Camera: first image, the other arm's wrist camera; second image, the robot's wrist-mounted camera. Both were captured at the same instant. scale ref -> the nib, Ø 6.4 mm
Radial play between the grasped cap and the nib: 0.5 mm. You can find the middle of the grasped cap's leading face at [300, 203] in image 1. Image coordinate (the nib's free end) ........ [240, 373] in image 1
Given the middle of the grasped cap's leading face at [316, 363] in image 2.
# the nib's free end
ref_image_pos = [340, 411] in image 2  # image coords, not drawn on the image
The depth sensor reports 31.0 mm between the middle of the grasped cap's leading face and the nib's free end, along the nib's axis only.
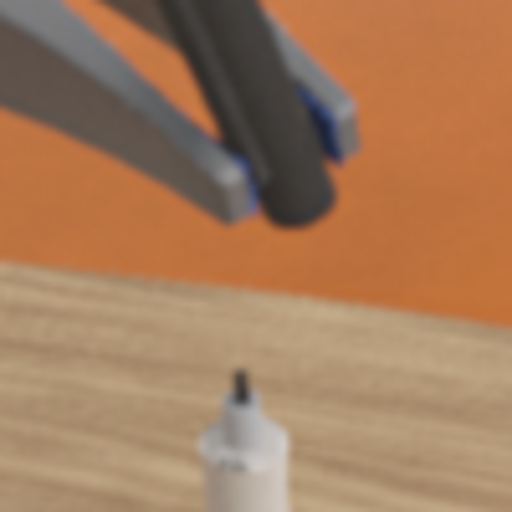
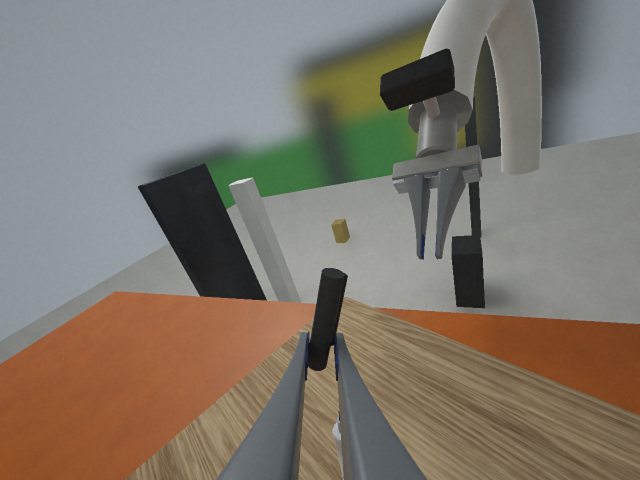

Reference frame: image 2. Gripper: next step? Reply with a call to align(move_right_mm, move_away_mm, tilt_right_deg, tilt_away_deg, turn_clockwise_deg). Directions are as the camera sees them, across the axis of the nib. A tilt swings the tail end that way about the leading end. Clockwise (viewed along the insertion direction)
align(7.1, -6.2, -18, 4, 0)
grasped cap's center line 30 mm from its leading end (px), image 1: [234, 47]
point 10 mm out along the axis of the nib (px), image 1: [238, 321]
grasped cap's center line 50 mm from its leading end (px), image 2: [331, 282]
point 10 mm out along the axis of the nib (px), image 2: [337, 398]
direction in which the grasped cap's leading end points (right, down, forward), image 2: [-0.15, 0.94, 0.32]
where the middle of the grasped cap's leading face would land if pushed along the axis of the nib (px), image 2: [326, 405]
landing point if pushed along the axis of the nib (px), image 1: [303, 370]
